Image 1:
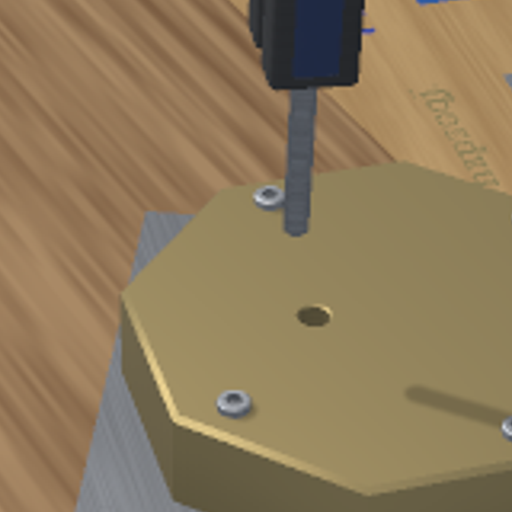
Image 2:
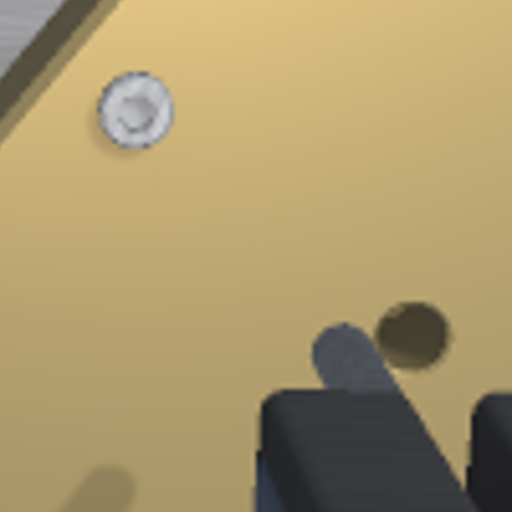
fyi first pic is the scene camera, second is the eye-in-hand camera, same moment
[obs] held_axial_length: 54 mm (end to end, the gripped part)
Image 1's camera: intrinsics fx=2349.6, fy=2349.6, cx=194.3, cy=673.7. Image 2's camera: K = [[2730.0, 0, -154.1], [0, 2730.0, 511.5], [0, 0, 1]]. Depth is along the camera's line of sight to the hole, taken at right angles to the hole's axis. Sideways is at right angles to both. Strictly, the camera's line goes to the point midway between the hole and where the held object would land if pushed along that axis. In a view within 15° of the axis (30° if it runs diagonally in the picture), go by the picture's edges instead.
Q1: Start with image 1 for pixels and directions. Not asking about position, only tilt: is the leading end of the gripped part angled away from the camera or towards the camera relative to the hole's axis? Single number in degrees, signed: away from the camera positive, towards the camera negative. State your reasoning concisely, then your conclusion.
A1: Leading end at (295, 230)
20 mm back along its center line: (303, 98)
If it were straight, that would be at (302, 102)
The difference has a component of 4.3 px away from the camera
At about 4.31 px/mm, that's 4.3 / 4.31 = 1.0 mm
Its tail end leans asin(1.0 / 20) = 3° that way, so its leading end points towards the camera
Final answer: -3
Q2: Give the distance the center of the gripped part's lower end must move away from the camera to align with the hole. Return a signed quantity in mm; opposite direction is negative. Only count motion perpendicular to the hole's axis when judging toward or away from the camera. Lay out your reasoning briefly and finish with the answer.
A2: Image 1: leading end at (295, 230), hole at (314, 315)
Image 2: leading end at (340, 351), hole at (412, 339)
Let g be the gap along the axis, d the offset away from image 1's camera, and s the offset to the right in image 1
s ≈ -3.3 mm
In image 1 it looks 11.2 mm out along the axis: 0.79 g + 0.61 d = 11.2
In image 2 it looks -3.8 mm across the axis (right is positive): 0.73 d - 0.69 s = -3.8
Solving: g = 20.6 mm, d = -8.3 mm
Final answer: +8.3
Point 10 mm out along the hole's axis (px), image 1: (317, 258)
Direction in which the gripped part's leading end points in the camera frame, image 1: [-0.02, 0.72, 0.69]
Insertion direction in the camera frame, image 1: [-0.01, 0.69, 0.73]
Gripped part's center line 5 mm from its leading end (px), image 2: (355, 377)
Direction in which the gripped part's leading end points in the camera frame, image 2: [0.00, -0.35, 0.94]
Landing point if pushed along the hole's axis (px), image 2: (301, 262)
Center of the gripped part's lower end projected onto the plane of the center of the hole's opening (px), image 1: (289, 350)
